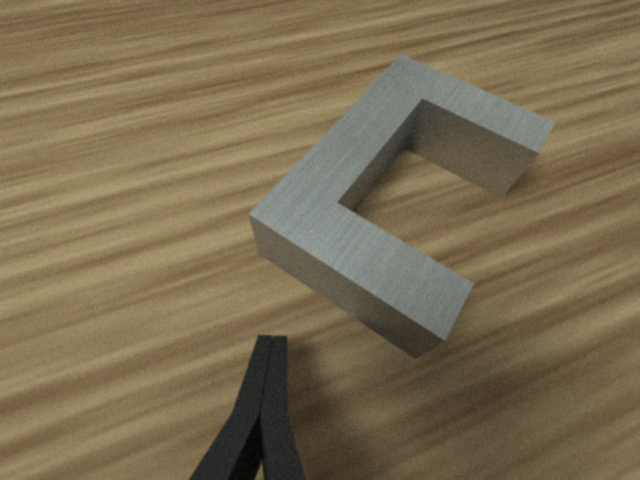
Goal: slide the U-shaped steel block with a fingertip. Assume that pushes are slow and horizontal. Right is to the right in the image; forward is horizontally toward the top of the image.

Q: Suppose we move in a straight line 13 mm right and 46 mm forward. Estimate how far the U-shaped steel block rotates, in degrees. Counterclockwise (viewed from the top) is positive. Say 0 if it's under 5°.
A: -8

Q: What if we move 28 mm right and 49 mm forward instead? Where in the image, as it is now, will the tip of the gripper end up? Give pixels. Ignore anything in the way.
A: (356, 222)

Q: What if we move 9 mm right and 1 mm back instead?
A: (301, 363)

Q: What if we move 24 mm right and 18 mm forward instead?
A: (349, 304)

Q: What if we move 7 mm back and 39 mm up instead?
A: (256, 363)
